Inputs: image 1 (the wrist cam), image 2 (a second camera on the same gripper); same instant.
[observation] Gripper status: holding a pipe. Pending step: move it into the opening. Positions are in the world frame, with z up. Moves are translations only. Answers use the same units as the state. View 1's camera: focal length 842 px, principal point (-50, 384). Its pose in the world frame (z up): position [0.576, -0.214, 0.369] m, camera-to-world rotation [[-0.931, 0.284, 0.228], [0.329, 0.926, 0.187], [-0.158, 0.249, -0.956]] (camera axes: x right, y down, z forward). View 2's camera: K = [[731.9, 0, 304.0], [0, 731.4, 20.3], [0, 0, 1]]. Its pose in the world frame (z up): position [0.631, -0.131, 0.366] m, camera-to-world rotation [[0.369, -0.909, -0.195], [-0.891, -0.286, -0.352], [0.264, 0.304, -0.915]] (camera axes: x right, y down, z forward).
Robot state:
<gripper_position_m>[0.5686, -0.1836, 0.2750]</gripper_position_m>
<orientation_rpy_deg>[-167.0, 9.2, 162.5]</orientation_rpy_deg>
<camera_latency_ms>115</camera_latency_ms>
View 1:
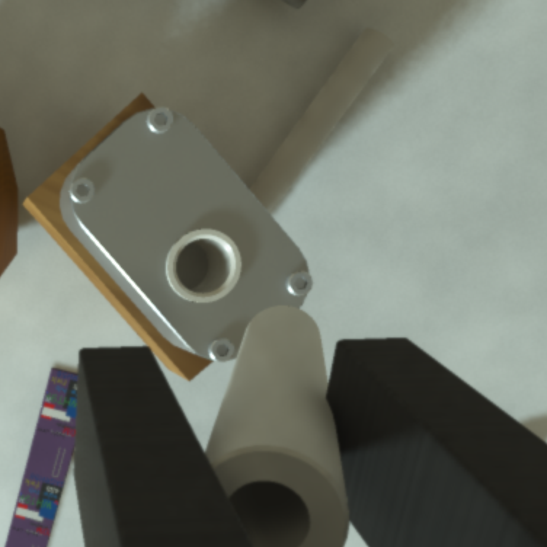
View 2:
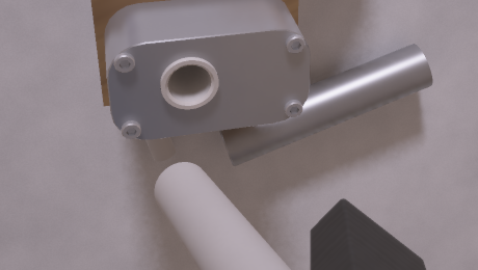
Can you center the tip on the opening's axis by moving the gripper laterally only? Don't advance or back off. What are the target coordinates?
[0.5638, -0.1953, 0.2735]
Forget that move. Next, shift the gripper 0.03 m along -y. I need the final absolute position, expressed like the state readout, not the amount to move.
[0.5686, -0.2136, 0.2750]
